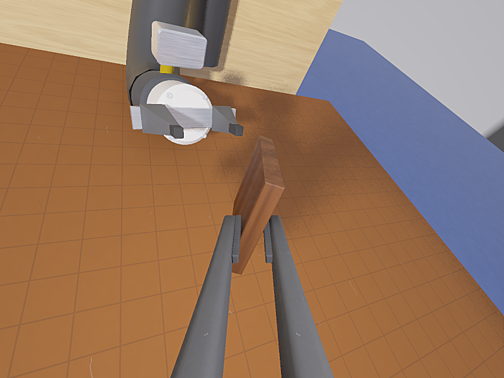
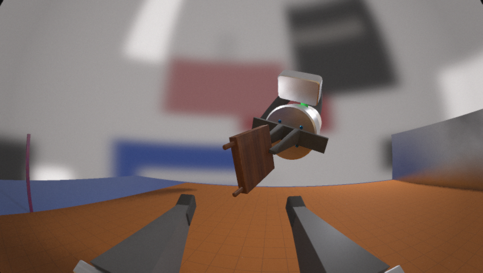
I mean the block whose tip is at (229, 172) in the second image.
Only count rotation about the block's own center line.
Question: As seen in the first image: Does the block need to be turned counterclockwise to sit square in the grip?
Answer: Yes
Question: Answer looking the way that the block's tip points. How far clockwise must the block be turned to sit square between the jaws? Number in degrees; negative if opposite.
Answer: -20
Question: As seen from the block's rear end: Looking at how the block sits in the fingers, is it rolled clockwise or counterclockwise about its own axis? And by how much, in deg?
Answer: 20° clockwise
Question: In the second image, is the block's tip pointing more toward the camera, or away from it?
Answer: Toward
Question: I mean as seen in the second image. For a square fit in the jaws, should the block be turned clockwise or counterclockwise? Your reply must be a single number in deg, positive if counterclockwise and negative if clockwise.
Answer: -20
